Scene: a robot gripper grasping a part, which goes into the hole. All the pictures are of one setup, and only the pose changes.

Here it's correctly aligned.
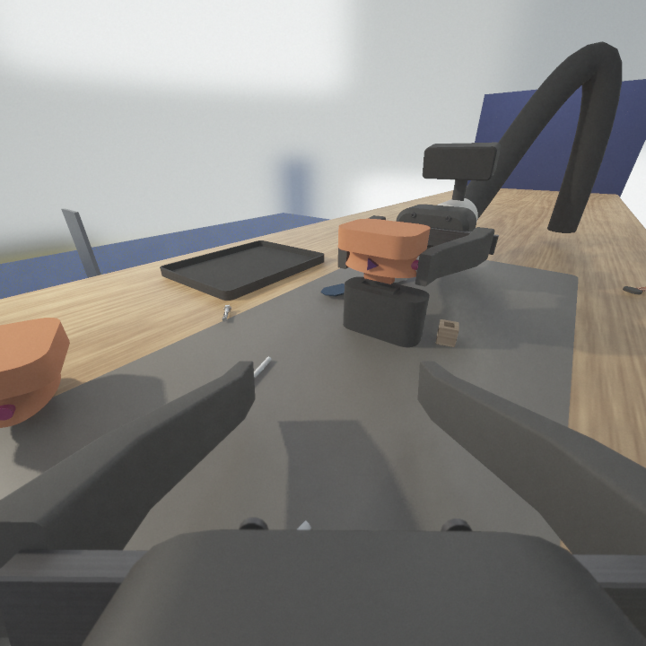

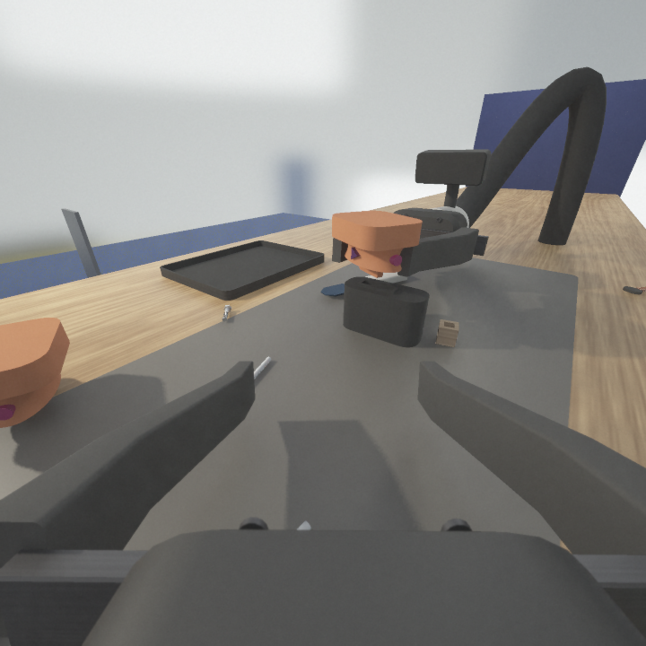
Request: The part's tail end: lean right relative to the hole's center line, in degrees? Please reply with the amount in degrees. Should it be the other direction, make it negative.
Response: 0
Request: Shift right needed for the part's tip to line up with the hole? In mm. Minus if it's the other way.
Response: 7

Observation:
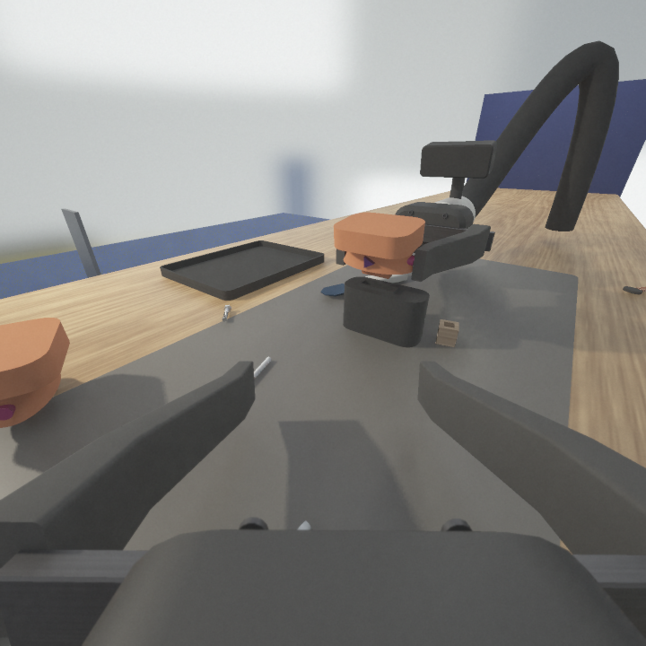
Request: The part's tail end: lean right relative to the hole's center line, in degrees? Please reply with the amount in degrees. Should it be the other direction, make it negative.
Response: -3
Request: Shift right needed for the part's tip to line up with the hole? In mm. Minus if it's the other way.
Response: 2

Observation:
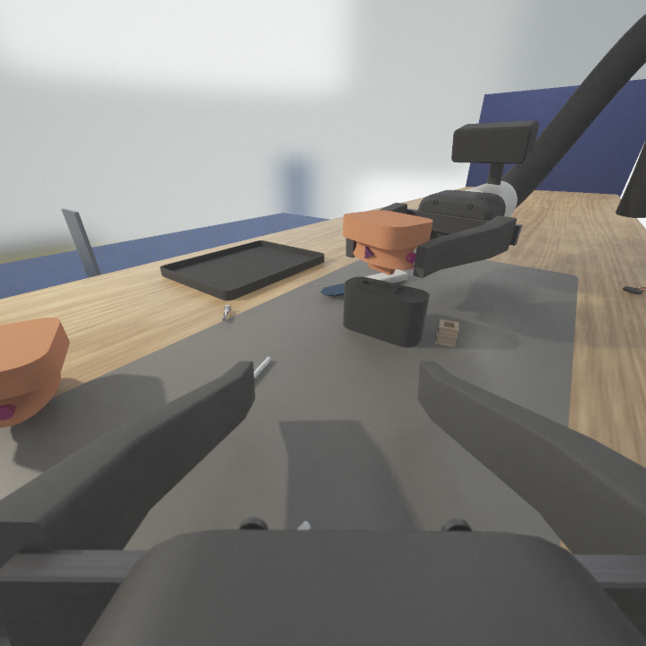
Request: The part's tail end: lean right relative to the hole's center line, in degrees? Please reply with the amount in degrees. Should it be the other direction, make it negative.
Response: 1
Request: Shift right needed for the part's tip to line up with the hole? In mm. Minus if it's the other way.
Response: -1

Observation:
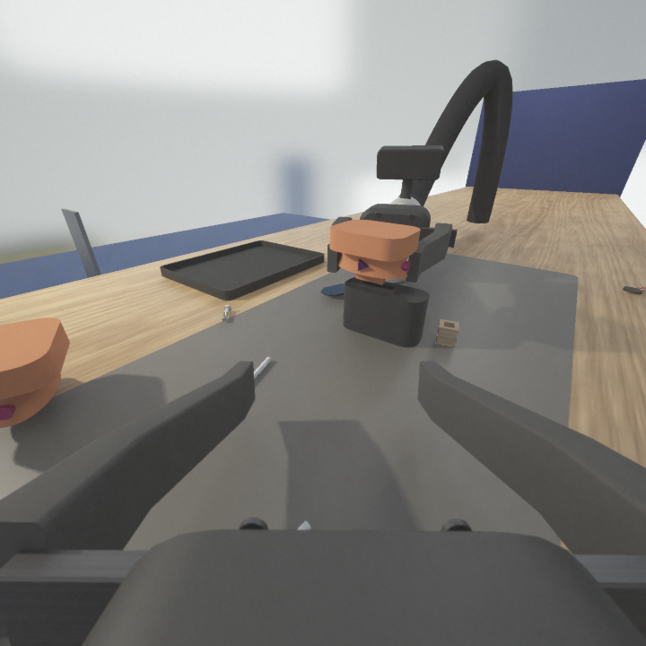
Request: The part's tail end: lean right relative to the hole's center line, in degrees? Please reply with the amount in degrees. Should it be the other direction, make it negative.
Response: 0
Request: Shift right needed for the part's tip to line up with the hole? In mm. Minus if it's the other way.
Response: 7

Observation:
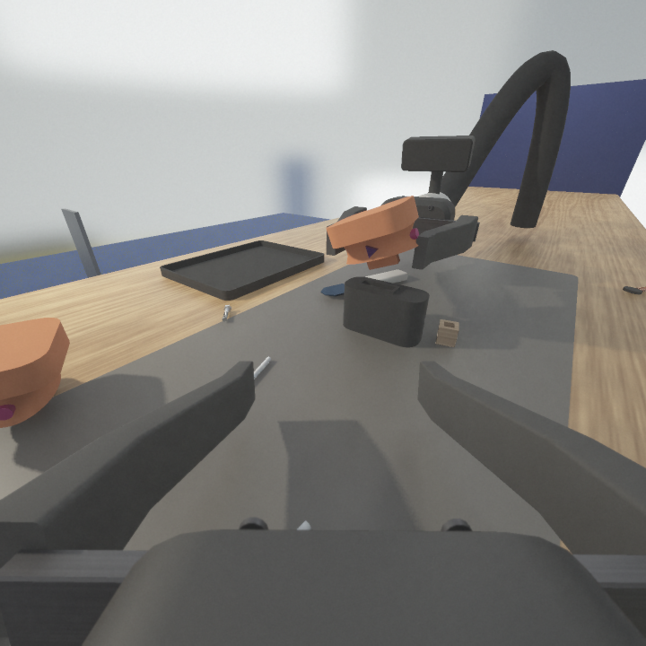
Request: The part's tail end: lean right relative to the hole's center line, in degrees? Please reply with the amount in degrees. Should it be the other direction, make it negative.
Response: -21
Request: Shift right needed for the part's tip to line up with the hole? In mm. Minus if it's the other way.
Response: -3

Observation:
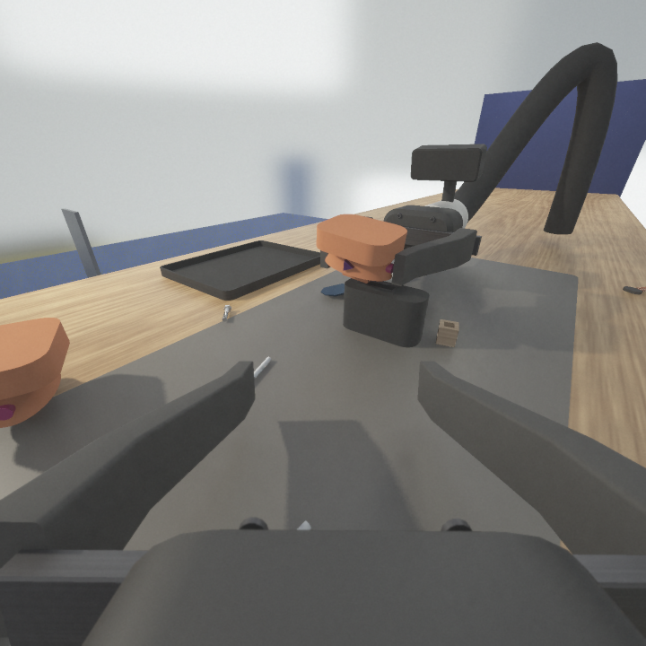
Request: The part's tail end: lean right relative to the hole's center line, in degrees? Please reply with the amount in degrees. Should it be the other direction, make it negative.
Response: 3
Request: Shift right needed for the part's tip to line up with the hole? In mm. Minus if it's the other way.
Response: 18

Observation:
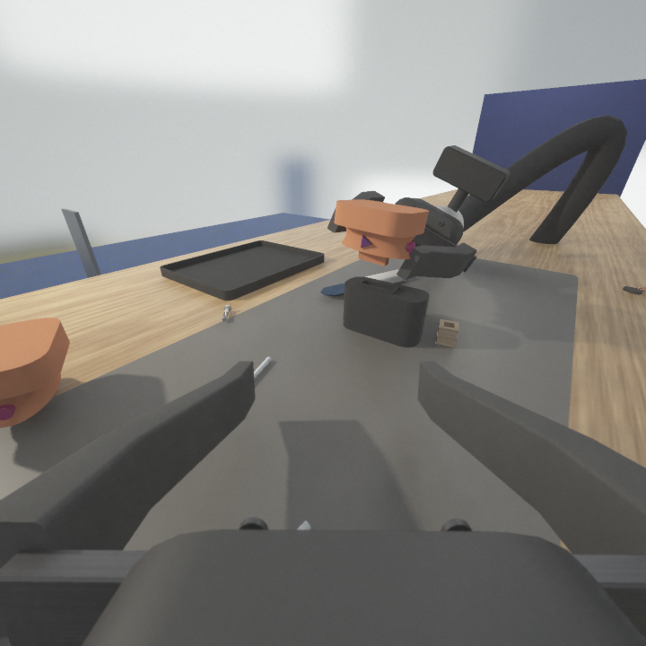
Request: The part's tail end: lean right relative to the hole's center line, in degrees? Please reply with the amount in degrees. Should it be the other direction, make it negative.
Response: 5
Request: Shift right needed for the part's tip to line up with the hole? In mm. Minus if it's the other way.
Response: 6
